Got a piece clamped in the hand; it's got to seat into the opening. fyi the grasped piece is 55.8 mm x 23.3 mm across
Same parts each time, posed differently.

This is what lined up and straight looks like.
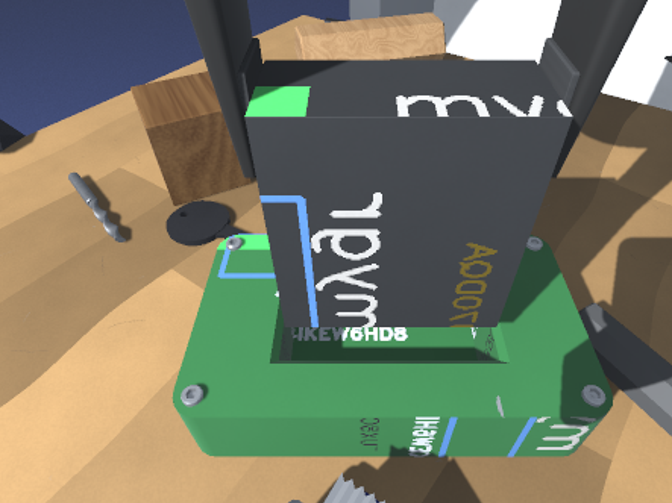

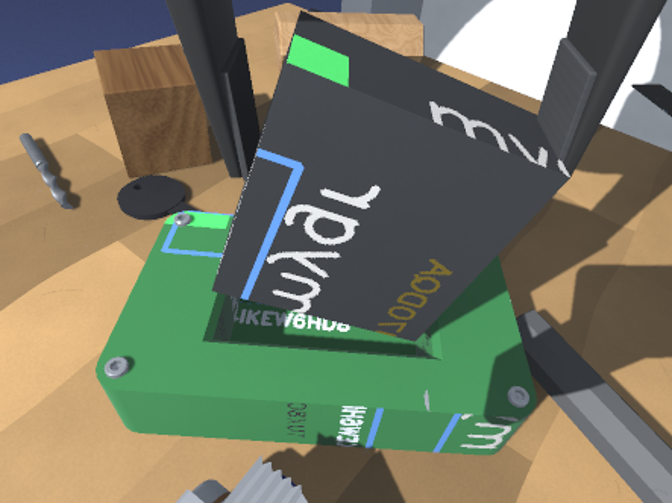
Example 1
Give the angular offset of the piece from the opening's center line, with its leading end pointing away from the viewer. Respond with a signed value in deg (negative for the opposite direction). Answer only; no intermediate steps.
0
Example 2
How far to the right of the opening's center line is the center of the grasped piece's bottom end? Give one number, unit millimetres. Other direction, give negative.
-2.2
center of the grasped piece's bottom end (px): (322, 283)
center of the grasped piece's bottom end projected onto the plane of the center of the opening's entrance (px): (320, 307)

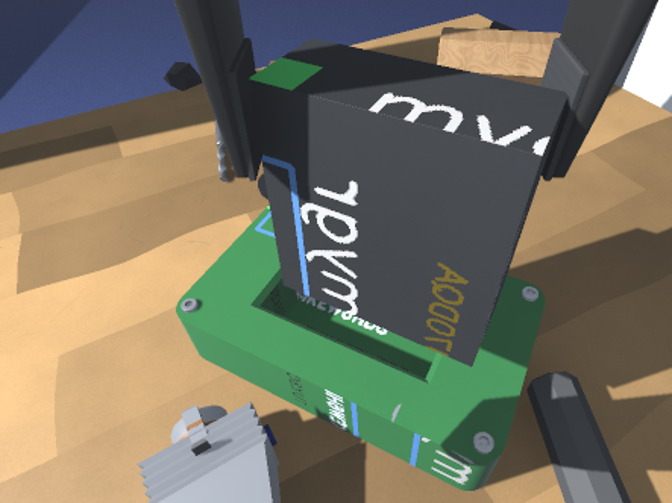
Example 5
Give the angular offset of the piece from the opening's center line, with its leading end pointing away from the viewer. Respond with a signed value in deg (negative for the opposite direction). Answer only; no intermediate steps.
-2
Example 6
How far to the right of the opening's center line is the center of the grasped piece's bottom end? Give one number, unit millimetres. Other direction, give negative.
10.0
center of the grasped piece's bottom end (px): (389, 292)
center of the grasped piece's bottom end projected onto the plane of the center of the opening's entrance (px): (387, 338)
